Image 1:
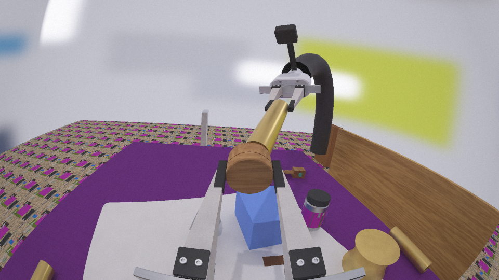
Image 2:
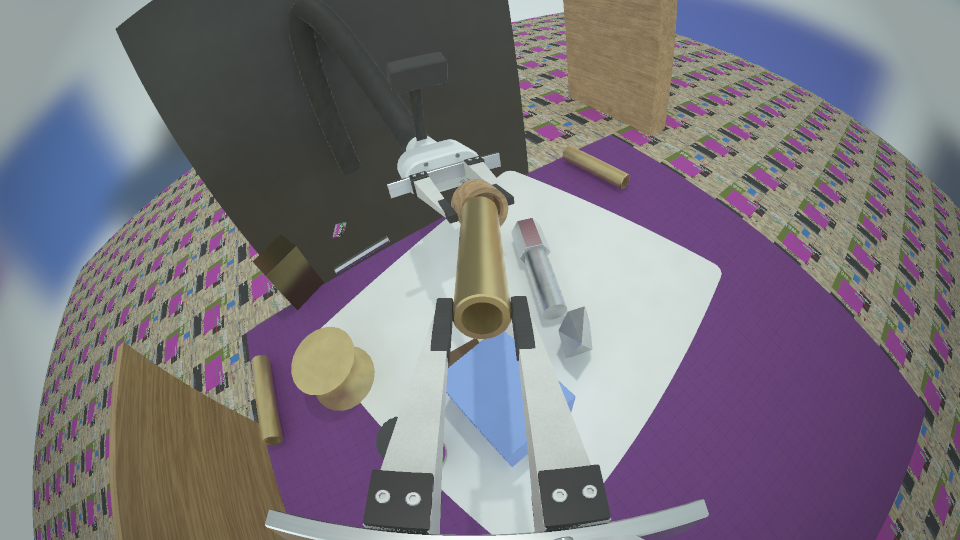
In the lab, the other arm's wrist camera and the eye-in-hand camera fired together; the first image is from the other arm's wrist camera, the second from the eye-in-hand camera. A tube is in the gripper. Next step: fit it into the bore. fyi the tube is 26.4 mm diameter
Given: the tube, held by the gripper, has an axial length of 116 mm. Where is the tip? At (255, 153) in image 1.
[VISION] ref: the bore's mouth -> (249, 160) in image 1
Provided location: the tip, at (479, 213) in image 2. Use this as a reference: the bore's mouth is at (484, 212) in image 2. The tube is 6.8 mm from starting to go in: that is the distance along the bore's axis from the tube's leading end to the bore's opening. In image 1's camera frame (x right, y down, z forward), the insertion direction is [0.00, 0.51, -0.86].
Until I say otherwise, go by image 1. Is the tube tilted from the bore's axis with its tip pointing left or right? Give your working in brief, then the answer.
Tip at (255, 153)
50 mm back along its center line: (269, 128)
If it were straight, that would be at (254, 128)
The difference has a component of 14.4 px right
At about 0.86 px/mm, that's 14.4 / 0.86 = 16.7 mm
Its tail end leans asin(16.7 / 50) = 20° that way, so its tip points left
Answer: left
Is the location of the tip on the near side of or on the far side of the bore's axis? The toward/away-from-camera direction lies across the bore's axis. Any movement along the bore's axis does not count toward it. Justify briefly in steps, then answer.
Image 1: tip at (255, 153), bore at (249, 160)
Image 2: tip at (479, 213), bore at (484, 212)
Let g be the gap along the axis, d the offset away from image 1's camera, and s the offset to the right in image 1
s ≈ 6.0 mm
In image 1 it looks 7.1 mm out along the axis: 0.6 g - 0.8 d + 0.02 s = 7.1
In image 2 it looks -2.0 mm out along the axis: 0.5 g + 0.72 d - 0.47 s = -2.0
Solving: g = 6.8 mm, d = -3.6 mm
Answer: near side
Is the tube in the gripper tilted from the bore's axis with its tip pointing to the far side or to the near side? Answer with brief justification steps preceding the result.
Tip at (255, 153)
50 mm back along its center line: (269, 128)
If it were straight, that would be at (254, 128)
The difference has a component of 1.3 px to the near side
At about 0.77 px/mm, that's 1.3 / 0.77 = 1.7 mm
Its tail end leans asin(1.7 / 50) = 2° that way, so its tip points to the far side
Answer: far side
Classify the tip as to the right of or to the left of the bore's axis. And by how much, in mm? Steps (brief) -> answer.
Tip at (255, 153), bore at (249, 160)
Gap along the axis ≈ 6.8 mm
Pushed straight in, it lands at (256, 157)
Its miss has a component of 6.6 px right
Scale that way ≈ 1.1 px/mm
Offset = 6.6 / 1.1 = 6.0 mm
Answer: 6.0 mm right
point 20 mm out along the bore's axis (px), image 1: (249, 148)
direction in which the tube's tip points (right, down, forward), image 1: [-0.33, 0.52, -0.79]
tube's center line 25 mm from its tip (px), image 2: (480, 228)
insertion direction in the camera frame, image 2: [-0.35, -0.49, 0.80]
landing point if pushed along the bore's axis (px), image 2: (476, 210)
